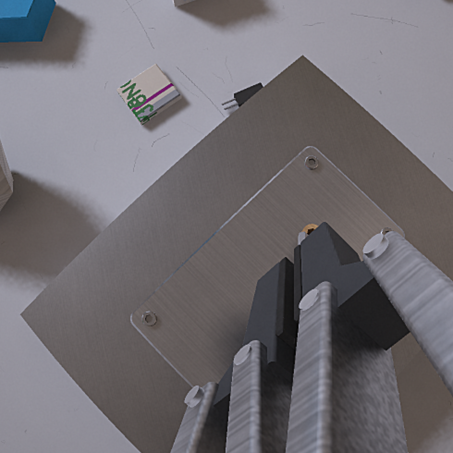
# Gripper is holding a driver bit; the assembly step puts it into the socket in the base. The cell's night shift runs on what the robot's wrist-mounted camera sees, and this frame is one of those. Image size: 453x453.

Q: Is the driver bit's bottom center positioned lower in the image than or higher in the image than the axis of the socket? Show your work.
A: Bottom at (303, 236), socket at (312, 233)
Gap along the axis ≈ 3.4 mm
Pushed straight in, it lands at (302, 238)
Its miss has a component of 5.0 px toward the bottom of the picture
Scale that way ≈ 3.17 px/mm
Offset = 5.0 / 3.17 = 1.6 mm
Answer: lower
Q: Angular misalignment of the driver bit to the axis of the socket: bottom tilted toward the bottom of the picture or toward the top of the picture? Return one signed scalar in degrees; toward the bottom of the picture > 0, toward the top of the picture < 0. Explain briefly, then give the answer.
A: Bottom at (303, 236)
10 mm back along its center line: (303, 249)
If it were straight, that would be at (306, 228)
The difference has a component of 19.2 px toward the bottom of the picture
At about 3.48 px/mm, that's 19.2 / 3.48 = 5.5 mm
Its upper end leans asin(5.5 / 10) = 33° that way, so its bottom points toward the top of the picture
Answer: -33
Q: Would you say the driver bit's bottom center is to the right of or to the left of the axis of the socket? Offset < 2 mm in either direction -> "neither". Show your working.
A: Bottom at (303, 236), socket at (312, 233)
Gap along the axis ≈ 3.4 mm
Pushed straight in, it lands at (302, 238)
Its miss has a component of 10.1 px left
Scale that way ≈ 3.22 px/mm
Offset = 10.1 / 3.22 = 3.1 mm
Answer: left
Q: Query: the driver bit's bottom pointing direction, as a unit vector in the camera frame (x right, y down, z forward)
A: [0.01, -0.35, 0.94]
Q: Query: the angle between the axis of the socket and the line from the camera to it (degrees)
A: 14 degrees
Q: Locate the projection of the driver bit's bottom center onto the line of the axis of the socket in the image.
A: (313, 231)
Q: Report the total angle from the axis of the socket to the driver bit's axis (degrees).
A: 34 degrees
